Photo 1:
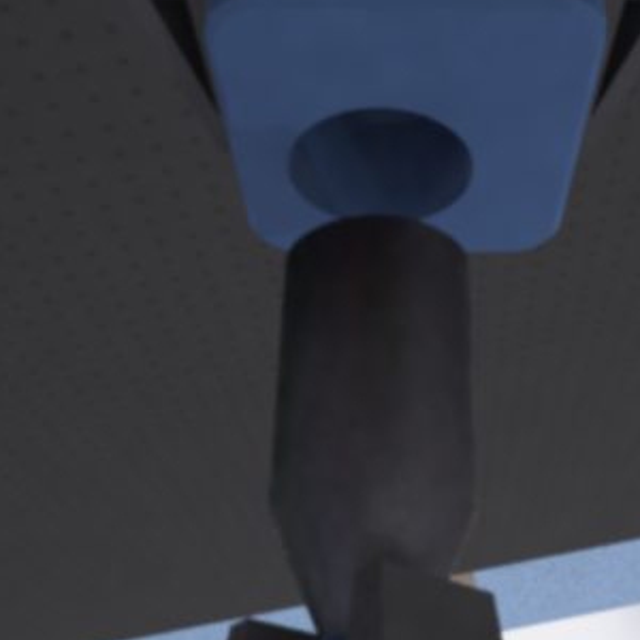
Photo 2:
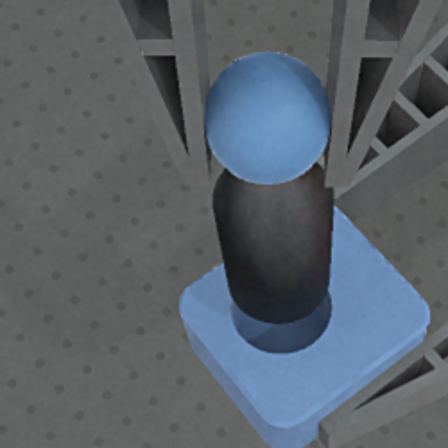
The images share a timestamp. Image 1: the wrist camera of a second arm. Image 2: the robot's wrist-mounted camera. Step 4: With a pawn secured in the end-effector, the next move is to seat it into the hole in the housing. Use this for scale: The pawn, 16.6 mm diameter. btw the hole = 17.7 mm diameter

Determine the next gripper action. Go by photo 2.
It's lined up and straight, so slide it straight in.
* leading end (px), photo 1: (377, 265)
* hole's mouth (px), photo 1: (380, 171)
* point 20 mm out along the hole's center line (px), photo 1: (377, 358)
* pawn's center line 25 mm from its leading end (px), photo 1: (372, 534)
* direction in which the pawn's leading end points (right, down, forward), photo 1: [0.01, -0.89, 0.45]
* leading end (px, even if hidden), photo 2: (278, 278)
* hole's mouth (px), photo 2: (281, 307)
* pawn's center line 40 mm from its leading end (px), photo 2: (267, 117)
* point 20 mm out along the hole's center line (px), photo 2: (277, 249)
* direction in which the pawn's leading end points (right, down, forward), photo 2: [0.05, 0.38, 0.92]
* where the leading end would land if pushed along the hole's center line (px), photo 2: (280, 307)
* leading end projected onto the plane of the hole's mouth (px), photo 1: (379, 171)
